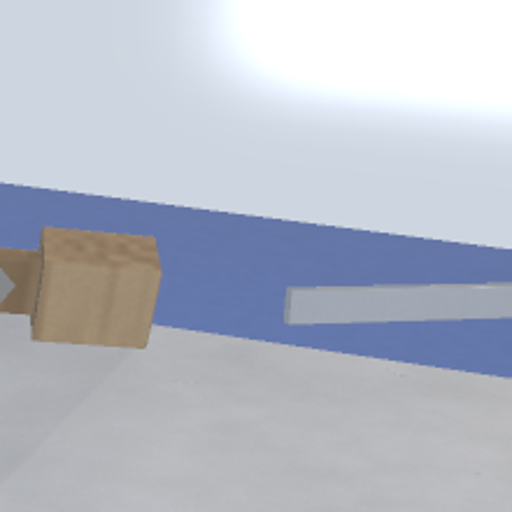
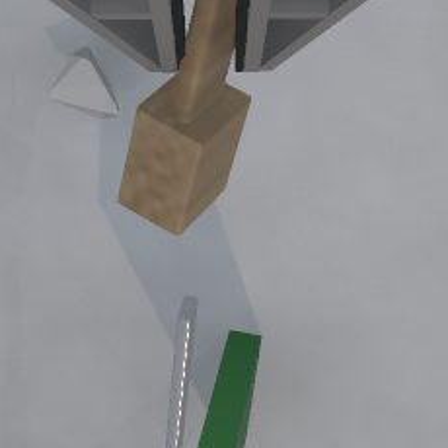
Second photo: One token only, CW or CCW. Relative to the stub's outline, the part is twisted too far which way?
CW
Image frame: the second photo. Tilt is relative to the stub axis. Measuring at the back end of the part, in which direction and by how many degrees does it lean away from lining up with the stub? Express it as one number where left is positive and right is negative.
-7°
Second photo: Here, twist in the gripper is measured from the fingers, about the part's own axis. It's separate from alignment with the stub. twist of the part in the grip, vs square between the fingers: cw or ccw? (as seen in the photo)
cw
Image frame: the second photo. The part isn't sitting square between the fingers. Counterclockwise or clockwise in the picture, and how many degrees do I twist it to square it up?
Counterclockwise, 31°
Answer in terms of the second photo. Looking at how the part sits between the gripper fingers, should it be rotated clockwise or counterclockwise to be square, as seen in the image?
Counterclockwise
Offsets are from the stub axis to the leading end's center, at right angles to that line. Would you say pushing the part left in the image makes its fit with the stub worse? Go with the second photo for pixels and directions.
Yes
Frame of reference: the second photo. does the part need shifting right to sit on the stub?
yes
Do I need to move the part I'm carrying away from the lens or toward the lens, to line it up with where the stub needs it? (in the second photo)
I need to move it away from the lens.
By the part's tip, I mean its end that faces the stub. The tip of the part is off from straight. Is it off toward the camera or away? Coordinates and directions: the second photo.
away
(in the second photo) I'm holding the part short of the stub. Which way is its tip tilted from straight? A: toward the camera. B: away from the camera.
B
